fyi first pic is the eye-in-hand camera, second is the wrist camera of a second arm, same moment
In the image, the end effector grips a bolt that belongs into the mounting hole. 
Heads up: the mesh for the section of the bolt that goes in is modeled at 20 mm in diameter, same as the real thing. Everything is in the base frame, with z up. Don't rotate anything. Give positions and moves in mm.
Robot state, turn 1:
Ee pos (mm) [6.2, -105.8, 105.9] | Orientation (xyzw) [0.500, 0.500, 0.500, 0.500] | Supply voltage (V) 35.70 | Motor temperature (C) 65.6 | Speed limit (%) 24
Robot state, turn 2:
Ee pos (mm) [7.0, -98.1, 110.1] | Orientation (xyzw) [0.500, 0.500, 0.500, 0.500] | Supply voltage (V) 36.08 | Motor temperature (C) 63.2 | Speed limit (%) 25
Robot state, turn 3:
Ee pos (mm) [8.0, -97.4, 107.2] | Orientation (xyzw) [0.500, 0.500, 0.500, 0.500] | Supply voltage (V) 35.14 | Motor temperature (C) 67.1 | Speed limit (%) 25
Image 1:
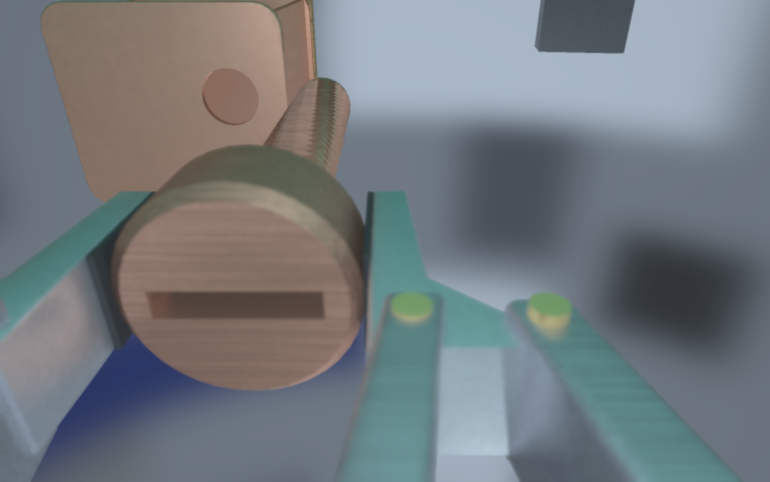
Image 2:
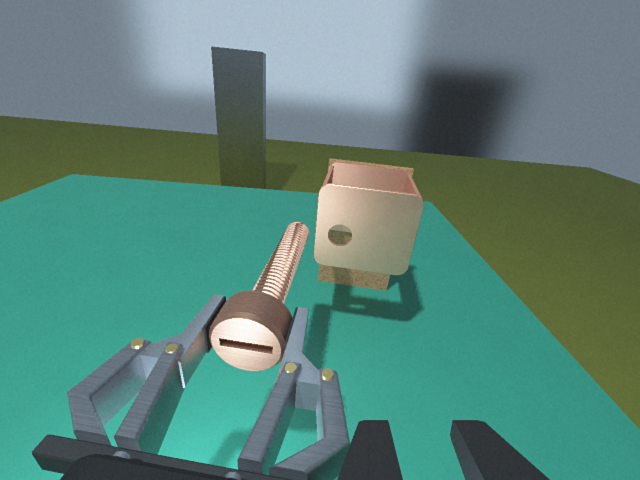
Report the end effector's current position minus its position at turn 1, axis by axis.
[1.8, 8.4, 1.3]
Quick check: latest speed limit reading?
25%
